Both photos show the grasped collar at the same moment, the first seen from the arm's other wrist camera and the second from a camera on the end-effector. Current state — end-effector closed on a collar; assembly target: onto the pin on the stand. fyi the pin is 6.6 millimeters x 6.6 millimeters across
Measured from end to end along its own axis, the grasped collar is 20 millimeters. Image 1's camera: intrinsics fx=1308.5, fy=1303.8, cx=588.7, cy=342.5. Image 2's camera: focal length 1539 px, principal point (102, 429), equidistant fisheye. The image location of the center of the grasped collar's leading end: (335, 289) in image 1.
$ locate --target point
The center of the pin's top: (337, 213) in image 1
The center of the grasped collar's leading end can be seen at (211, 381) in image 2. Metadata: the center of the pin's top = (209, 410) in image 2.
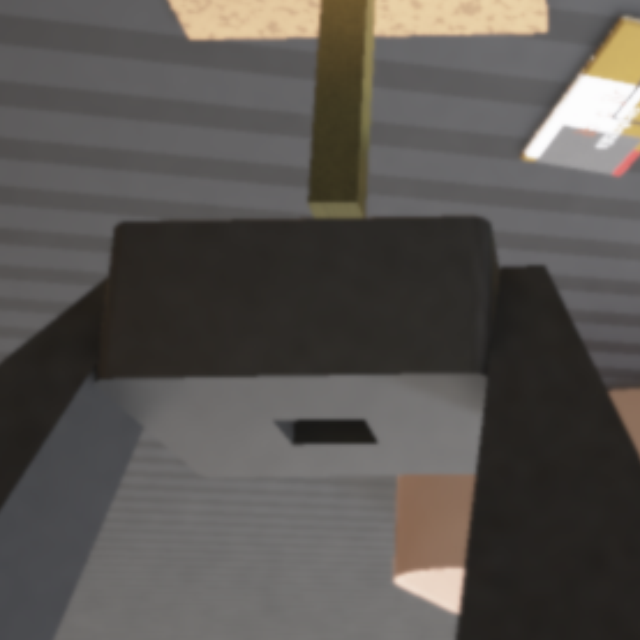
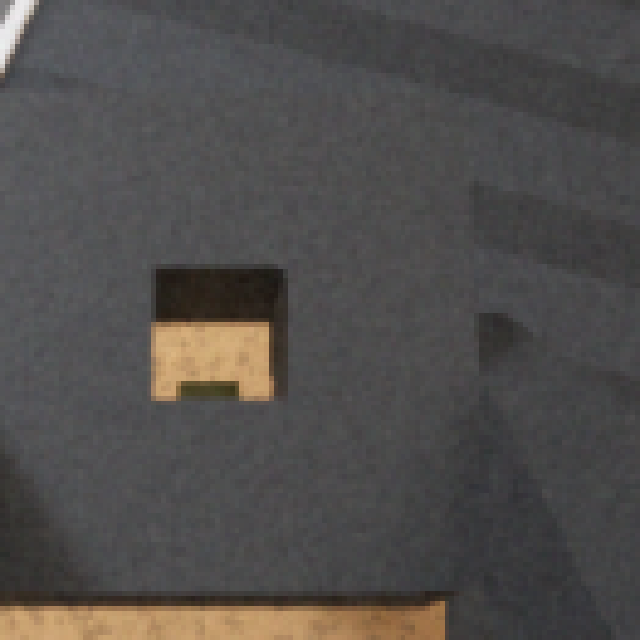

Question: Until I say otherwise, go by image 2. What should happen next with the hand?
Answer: It's lined up and straight, so slide it straight on.
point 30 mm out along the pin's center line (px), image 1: (325, 426)
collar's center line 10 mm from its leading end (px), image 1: (331, 360)
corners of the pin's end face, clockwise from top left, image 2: (177, 379), (240, 380), (241, 442), (177, 441)
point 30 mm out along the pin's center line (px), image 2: (222, 340)
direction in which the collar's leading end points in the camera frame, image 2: [0.03, 0.18, 0.98]
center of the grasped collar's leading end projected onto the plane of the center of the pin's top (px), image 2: (207, 403)
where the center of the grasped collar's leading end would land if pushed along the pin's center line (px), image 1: (339, 215)
